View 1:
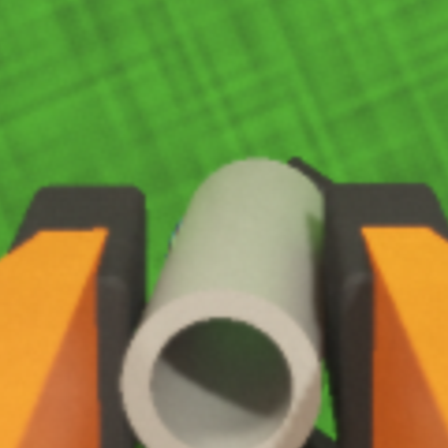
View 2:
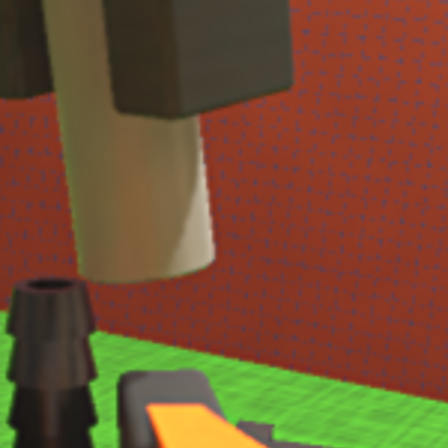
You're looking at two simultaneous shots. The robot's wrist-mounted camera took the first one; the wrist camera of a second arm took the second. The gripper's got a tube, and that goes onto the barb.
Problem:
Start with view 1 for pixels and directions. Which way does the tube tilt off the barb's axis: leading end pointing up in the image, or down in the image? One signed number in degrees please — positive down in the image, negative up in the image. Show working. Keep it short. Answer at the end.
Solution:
Leading end at [258, 229]
30 mm back along its center line: [236, 323]
If it were straight, that would be at [263, 285]
The difference has a component of 38.4 px down in the image
At about 13.03 px/mm, that's 38.4 / 13.03 = 2.9 mm
Its tail end leans asin(2.9 / 30) = 6° that way, so its leading end points up in the image
Answer: -6

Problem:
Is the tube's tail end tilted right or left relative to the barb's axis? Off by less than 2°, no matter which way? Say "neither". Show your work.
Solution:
Leading end at [258, 229]
30 mm back along its center line: [236, 323]
If it were straight, that would be at [263, 285]
The difference has a component of 27.5 px left
At about 13.17 px/mm, that's 27.5 / 13.17 = 2.1 mm
Its tail end leans asin(2.1 / 30) = 4° that way, so its leading end points right
Answer: left

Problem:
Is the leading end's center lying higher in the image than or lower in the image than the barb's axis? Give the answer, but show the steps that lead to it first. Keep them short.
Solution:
Leading end at [258, 229], barb at [224, 331]
Gap along the axis ≈ 0.9 mm
Pushed straight on, it lands at [257, 228]
Its miss has a component of 103.2 px up in the image
Scale that way ≈ 10.58 px/mm
Offset = 103.2 / 10.58 = 9.8 mm
Answer: higher
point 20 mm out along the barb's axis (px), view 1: [223, 379]
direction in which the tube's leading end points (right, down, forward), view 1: [0.06, -0.17, 0.98]
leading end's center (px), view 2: [147, 266]
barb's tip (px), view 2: [50, 284]
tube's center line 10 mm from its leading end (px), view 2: [135, 169]
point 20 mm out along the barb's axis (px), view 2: [46, 80]
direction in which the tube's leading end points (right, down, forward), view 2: [0.14, 0.96, 0.24]
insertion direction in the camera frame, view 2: [0.02, 0.97, 0.24]
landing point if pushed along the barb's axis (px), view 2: [147, 275]
